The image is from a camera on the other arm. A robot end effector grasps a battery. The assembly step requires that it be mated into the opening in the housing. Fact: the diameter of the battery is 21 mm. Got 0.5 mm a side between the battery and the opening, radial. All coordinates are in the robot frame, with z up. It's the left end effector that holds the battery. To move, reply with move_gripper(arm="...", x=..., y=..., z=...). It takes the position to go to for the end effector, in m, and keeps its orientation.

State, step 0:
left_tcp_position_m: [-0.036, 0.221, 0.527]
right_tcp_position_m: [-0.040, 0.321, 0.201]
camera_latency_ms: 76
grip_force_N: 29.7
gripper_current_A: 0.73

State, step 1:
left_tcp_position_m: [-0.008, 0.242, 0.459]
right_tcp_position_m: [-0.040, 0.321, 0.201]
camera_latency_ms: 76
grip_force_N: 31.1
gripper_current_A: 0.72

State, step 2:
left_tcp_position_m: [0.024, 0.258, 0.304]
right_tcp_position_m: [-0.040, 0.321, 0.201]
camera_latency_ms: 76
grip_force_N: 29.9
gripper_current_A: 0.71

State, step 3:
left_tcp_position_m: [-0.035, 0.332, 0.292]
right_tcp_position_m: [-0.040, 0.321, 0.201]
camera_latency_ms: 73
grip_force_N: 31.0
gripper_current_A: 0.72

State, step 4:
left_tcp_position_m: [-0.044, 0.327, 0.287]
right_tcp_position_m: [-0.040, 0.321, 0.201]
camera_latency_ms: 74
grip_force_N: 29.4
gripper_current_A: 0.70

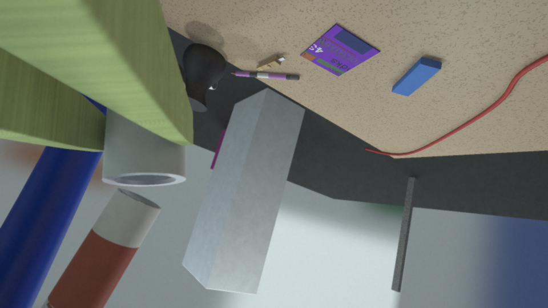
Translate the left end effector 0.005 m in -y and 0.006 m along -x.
move_gripper(arm="left", x=-0.050, y=0.322, z=0.287)
